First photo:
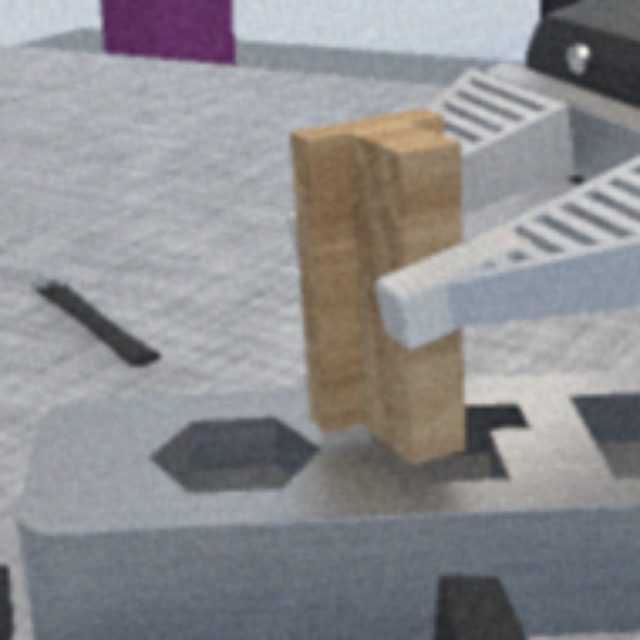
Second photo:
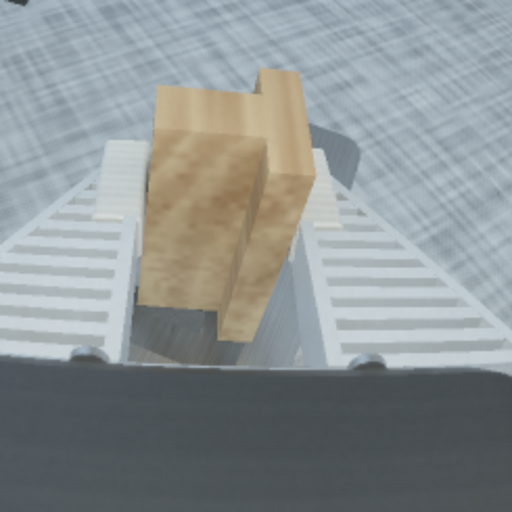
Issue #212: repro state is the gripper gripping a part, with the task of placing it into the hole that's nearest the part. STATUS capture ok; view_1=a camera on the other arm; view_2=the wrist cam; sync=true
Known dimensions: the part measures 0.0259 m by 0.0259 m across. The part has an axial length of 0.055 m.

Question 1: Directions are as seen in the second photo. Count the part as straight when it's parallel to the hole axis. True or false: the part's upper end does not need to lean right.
true
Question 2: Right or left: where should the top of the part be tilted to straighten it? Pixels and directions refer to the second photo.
left
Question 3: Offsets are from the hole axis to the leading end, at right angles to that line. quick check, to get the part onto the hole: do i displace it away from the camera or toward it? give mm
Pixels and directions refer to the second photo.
toward the camera, 9.8 mm
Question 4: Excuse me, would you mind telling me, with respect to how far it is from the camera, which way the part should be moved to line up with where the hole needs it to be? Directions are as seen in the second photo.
Nearer the camera
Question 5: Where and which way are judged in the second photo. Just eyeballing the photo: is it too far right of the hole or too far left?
It's too far right.
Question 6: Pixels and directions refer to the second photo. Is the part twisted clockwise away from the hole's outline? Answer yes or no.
No
